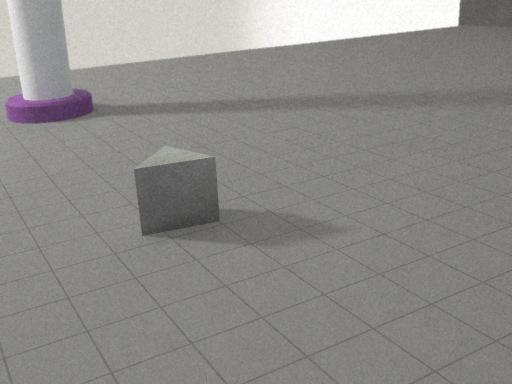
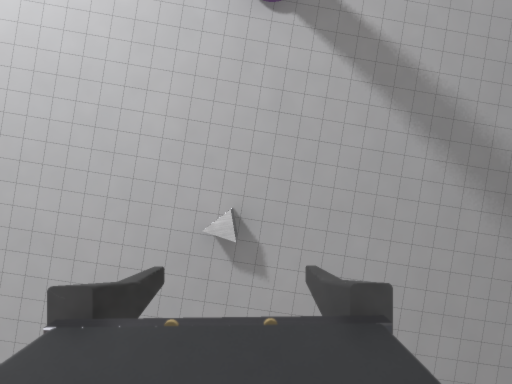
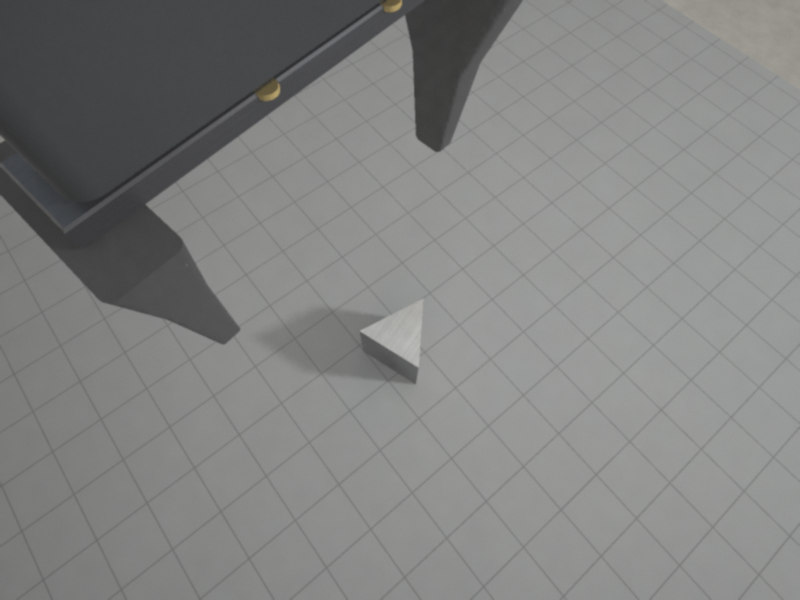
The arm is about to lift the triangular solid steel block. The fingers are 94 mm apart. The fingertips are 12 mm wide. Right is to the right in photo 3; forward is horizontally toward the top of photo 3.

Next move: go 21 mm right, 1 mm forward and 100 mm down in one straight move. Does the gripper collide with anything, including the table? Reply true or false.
false
